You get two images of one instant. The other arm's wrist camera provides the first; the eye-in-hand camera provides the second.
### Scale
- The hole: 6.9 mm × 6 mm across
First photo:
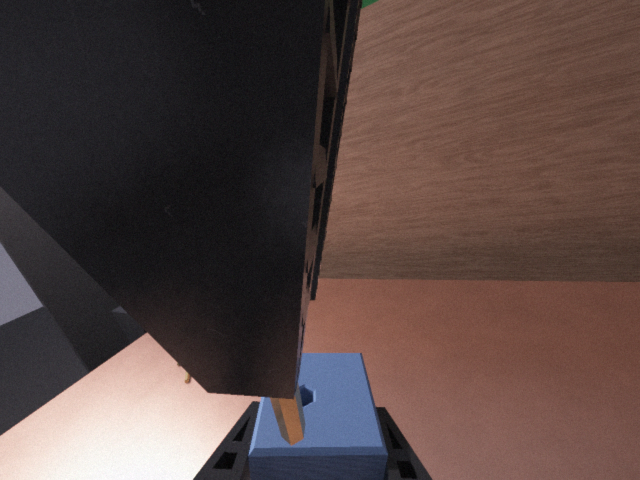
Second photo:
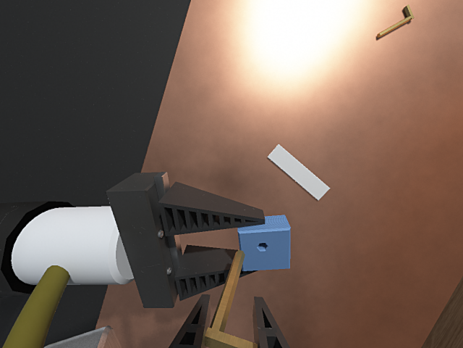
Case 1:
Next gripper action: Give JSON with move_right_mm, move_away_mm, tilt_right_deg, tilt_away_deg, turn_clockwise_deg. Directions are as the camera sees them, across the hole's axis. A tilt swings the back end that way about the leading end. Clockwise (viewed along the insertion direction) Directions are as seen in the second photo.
{"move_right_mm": 15.3, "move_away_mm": 2.5, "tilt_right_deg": 13, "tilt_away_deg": 5, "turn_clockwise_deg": -7}
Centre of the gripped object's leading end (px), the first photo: (293, 430)
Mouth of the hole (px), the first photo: (304, 395)
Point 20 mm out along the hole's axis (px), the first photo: (304, 343)
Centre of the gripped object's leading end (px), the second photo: (240, 253)
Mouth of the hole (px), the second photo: (262, 247)
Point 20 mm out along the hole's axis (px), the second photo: (267, 272)
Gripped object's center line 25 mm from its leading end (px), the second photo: (230, 286)
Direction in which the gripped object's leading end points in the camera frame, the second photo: [0.26, -0.28, 0.92]
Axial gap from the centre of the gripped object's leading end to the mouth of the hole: 7 mm
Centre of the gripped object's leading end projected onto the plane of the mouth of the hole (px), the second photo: (240, 246)
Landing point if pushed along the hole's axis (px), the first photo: (294, 449)
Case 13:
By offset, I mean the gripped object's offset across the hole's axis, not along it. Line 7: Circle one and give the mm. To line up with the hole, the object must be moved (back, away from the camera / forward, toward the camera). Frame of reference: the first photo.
Back, away from the camera, 15 mm
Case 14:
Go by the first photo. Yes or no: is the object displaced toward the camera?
Yes
